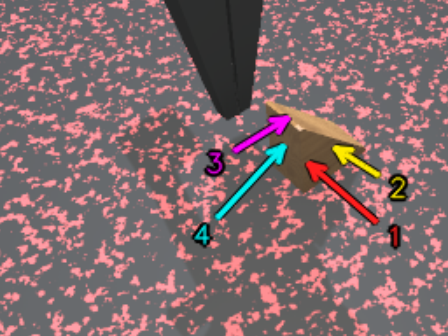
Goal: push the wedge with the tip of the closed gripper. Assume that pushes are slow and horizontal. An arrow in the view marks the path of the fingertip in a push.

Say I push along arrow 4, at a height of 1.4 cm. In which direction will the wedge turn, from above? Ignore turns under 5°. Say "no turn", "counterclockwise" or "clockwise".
clockwise
